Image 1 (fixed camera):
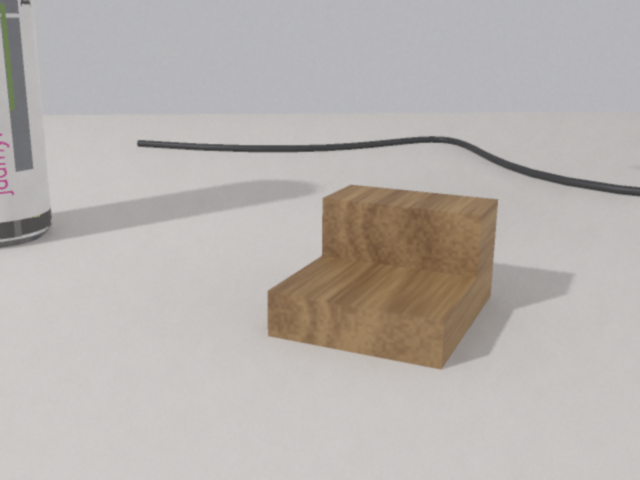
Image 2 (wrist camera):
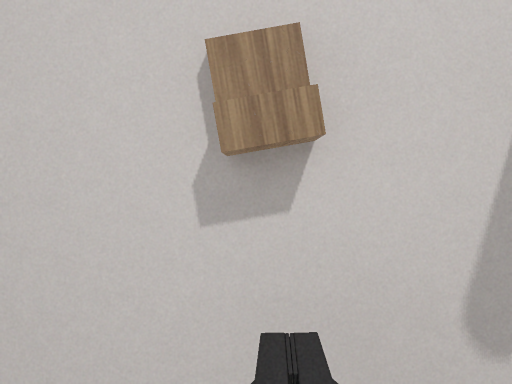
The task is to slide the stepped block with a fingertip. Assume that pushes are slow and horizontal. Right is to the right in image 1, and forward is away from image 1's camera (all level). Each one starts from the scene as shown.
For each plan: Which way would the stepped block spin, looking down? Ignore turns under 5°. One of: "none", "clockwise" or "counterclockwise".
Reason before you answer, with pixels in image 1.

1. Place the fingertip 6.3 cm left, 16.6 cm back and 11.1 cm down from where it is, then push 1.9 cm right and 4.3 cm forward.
Center of mass: (395, 269)
Path: (384, 386) to (432, 326)
Looking along the push, its line passes 2.1 cm right of the center of mass.
Pushing on the right turns it counterclockwise.
Answer: counterclockwise

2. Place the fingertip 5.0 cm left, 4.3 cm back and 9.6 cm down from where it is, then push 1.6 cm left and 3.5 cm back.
Center of mass: (395, 269)
Path: (393, 222) to (360, 244)
Looking along the push, its line passes 1.7 cm right of the center of mass.
Pushing on the right turns it counterclockwise.
Answer: counterclockwise

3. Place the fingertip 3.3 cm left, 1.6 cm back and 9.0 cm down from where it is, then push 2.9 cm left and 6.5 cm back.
Center of mass: (395, 269)
Path: (425, 195) to (371, 231)
Looking along the push, its line passes 1.2 cm right of the center of mass.
Pushing on the right turns it counterclockwise.
Answer: counterclockwise

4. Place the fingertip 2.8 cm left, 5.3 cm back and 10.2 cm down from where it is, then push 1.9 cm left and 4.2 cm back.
Center of mass: (395, 269)
Path: (447, 244) to (414, 275)
Looking along the push, its line passes 0.7 cm left of the center of mass.
Pushing on the left turns it clockwise.
Answer: clockwise

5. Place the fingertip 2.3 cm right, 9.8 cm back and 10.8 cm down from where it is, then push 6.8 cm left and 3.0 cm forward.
Center of mass: (395, 269)
Path: (610, 294) to (412, 266)
Looking along the push, its line passes 2.5 cm right of the center of mass.
Pushing on the right turns it counterclockwise.
Answer: counterclockwise
